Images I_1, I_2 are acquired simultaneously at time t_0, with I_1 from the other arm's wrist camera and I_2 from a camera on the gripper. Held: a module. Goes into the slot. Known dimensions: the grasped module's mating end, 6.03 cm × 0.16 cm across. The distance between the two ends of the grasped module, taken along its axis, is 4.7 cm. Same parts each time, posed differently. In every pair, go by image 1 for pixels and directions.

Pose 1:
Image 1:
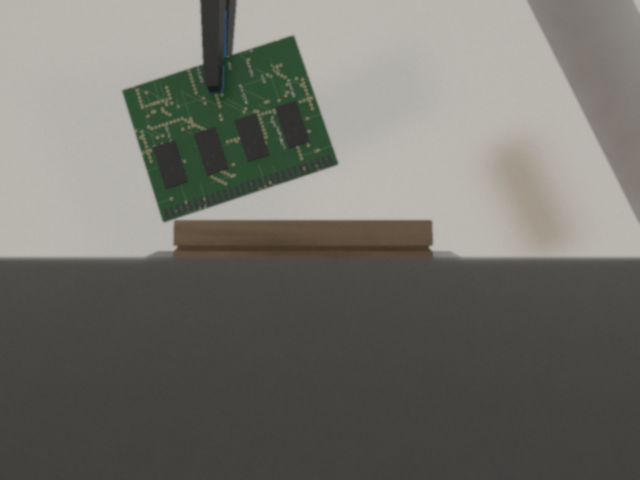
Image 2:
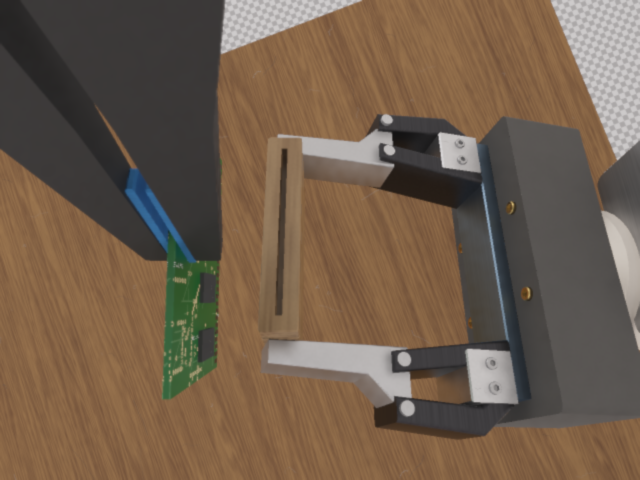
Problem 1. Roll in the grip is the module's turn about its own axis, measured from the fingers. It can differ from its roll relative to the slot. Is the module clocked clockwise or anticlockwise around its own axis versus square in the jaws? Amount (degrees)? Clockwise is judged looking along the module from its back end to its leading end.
0°

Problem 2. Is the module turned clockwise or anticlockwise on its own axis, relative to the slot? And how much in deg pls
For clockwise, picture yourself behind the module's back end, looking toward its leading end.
0°
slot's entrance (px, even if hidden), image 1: (303, 222)
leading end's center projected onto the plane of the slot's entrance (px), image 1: (251, 228)

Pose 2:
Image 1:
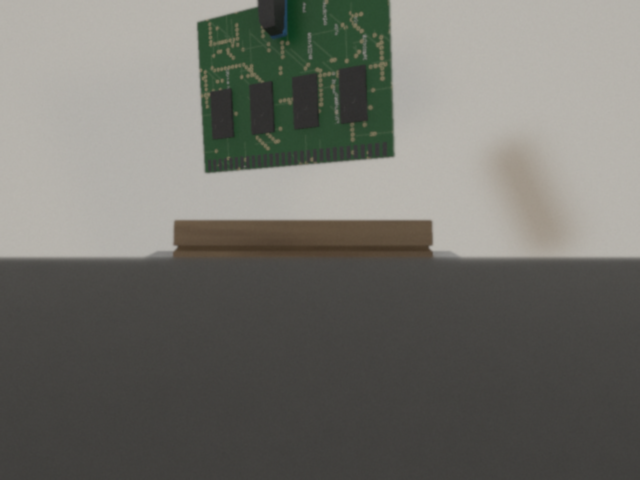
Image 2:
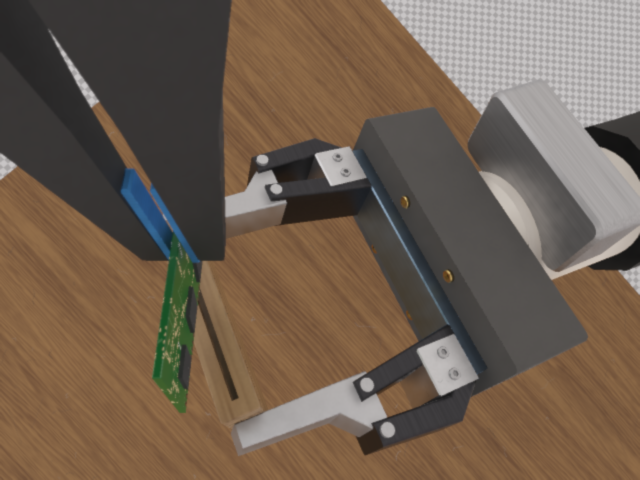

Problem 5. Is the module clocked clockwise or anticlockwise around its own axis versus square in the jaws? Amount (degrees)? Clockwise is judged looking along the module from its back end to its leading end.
0°

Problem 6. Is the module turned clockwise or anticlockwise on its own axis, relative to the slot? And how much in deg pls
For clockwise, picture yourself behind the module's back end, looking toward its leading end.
24° clockwise
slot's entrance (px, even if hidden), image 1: (303, 222)
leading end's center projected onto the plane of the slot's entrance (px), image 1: (291, 222)

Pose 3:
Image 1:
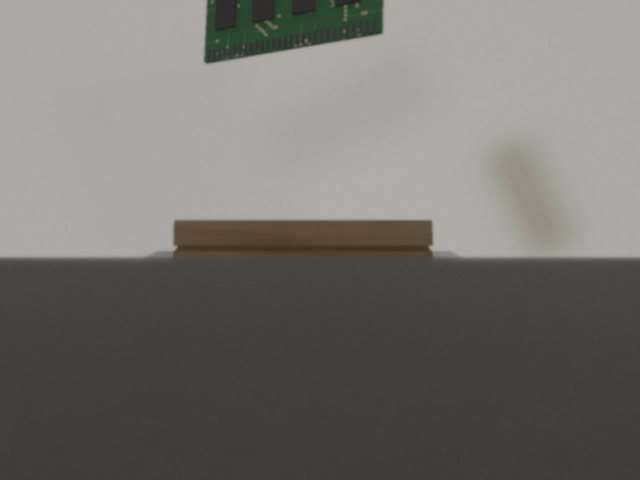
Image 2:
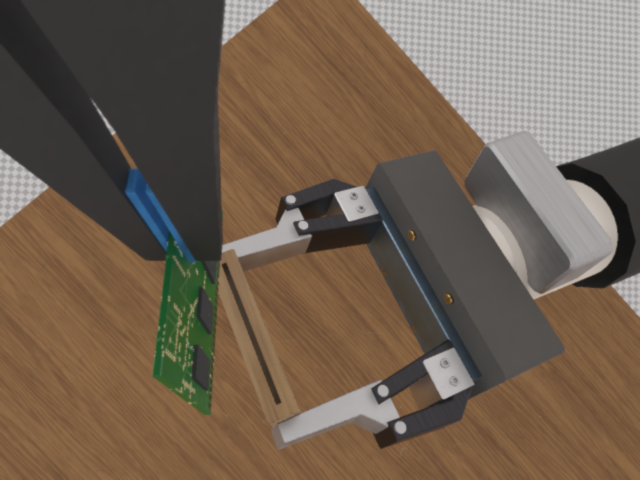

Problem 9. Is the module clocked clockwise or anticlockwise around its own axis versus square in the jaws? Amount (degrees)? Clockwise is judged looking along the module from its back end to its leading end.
2° anticlockwise

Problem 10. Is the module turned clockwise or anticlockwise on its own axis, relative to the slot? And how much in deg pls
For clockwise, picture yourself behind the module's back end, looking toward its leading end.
22° clockwise
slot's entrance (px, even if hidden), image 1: (303, 222)
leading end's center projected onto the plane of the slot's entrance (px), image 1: (285, 224)

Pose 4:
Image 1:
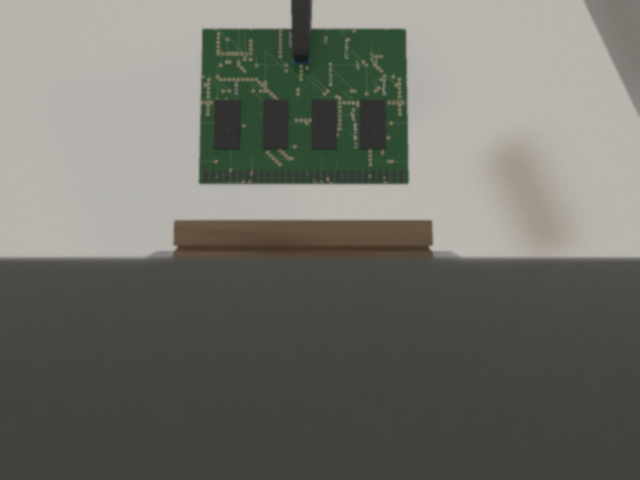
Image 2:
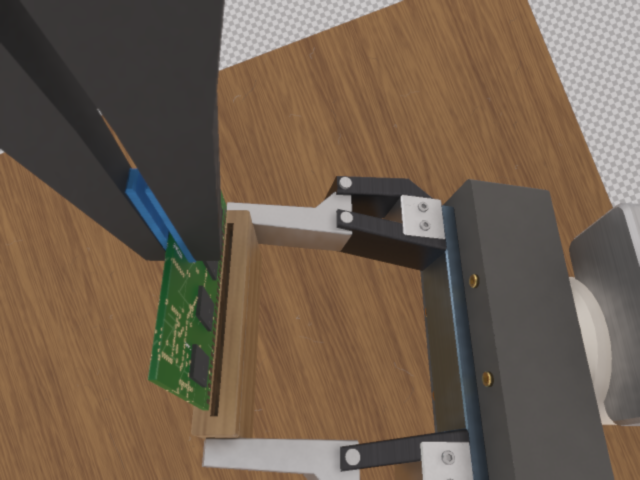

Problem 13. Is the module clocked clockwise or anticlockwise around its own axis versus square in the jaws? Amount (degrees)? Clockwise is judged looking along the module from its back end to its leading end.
0°

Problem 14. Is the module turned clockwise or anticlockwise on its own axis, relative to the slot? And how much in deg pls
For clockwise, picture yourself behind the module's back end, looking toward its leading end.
0°
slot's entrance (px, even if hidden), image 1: (303, 222)
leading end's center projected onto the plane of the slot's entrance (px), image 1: (303, 222)
